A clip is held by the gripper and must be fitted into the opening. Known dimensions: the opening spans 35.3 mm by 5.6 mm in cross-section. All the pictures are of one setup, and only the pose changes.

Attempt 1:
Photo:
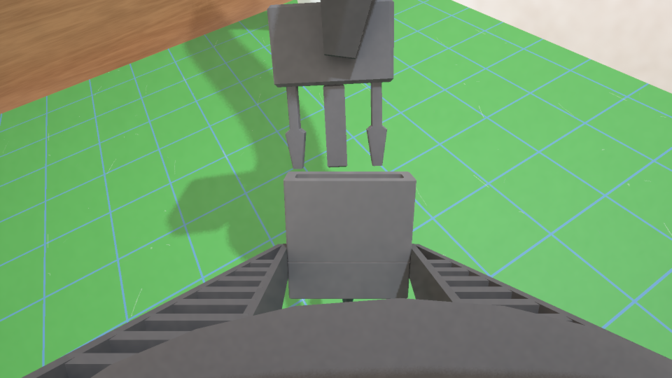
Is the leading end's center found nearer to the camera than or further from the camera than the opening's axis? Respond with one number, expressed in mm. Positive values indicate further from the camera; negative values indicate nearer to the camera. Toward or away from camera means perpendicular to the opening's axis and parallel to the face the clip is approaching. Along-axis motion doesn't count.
+7.8

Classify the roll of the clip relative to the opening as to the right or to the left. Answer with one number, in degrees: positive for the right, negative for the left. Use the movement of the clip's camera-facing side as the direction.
-1.6

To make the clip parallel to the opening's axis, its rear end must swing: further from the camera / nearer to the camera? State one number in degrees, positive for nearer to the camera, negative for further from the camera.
-0.1
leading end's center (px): (337, 166)

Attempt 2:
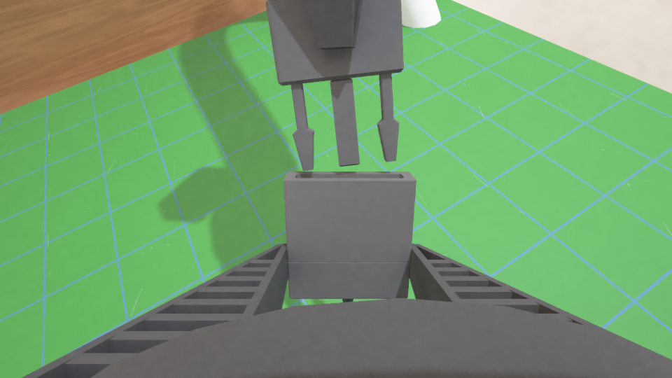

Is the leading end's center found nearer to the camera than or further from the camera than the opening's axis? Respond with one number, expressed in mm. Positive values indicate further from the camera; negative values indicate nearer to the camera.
+2.9

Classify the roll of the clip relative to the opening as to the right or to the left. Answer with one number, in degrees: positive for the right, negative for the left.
+0.8

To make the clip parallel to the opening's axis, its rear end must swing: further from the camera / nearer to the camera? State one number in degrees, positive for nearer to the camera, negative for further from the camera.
-1.5
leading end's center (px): (349, 164)

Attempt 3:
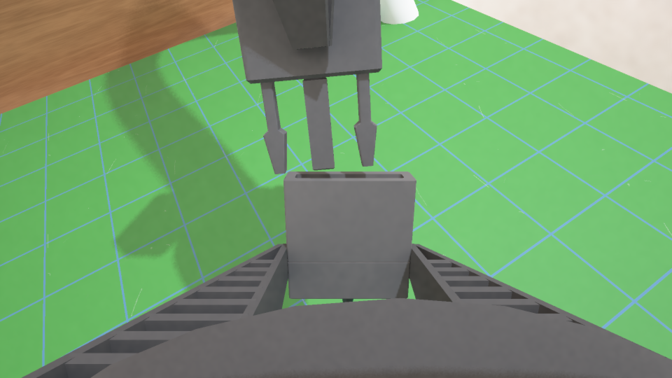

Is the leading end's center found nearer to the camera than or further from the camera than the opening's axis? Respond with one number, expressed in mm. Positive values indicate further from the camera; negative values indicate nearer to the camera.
-3.2

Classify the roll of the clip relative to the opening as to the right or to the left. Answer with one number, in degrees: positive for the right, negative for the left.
+0.9

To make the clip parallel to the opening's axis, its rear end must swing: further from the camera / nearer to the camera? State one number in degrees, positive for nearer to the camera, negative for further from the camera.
-4.3
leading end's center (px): (324, 167)

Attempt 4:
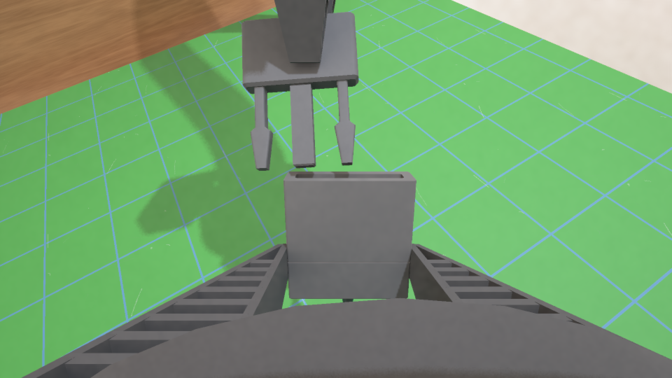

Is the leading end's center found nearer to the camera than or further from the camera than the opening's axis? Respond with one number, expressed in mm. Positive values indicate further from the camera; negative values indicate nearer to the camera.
-0.6

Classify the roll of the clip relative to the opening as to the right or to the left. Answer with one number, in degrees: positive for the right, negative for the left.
-2.5

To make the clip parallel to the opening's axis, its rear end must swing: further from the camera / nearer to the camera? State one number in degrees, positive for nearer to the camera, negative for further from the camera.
+24.3
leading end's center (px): (304, 166)

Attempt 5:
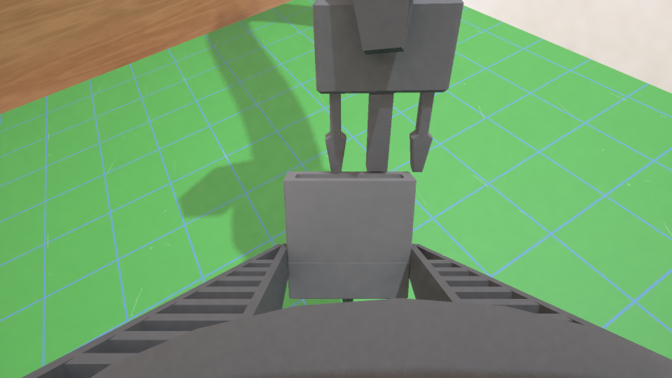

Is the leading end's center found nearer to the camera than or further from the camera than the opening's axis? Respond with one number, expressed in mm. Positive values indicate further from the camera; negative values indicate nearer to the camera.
+5.8

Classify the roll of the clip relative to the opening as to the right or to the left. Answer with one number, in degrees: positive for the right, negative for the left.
+0.2

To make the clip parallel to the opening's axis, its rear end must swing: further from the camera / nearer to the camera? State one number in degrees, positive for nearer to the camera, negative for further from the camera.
-17.0
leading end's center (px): (376, 169)

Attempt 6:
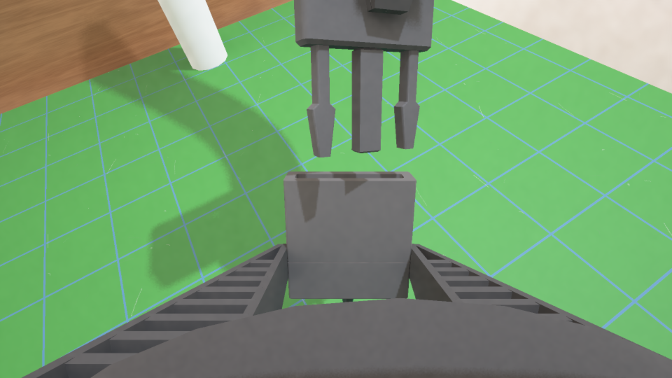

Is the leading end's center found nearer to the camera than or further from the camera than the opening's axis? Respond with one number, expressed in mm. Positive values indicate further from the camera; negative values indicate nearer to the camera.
-11.5

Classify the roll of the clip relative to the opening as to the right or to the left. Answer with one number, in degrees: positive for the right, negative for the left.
+26.2

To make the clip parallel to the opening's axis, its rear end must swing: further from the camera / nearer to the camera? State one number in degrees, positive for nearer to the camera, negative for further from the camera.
+0.8
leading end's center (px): (366, 151)
